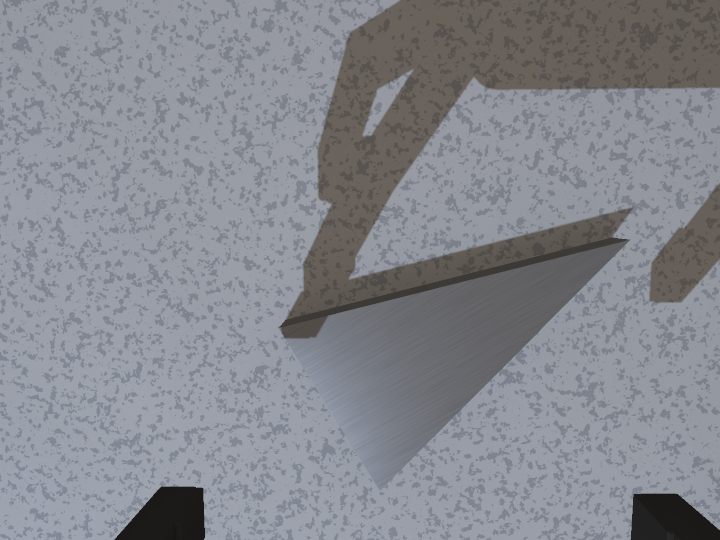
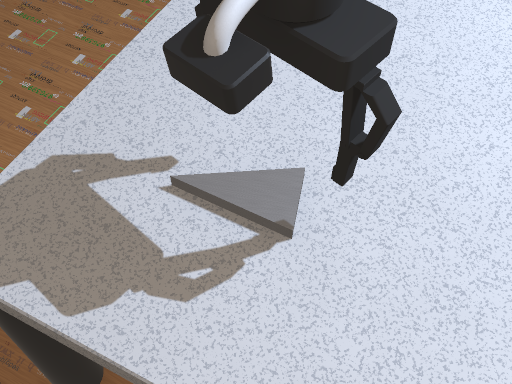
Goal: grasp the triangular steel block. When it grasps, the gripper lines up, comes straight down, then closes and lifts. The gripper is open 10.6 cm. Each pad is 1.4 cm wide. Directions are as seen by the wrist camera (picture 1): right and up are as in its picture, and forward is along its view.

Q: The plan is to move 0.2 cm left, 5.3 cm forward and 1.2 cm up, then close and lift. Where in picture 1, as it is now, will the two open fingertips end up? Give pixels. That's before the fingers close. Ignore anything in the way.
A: [244, 409] and [546, 412]

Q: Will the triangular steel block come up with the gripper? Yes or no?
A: No

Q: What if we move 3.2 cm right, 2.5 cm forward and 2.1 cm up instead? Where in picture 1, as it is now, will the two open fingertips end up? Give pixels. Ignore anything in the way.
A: [334, 402] and [693, 406]
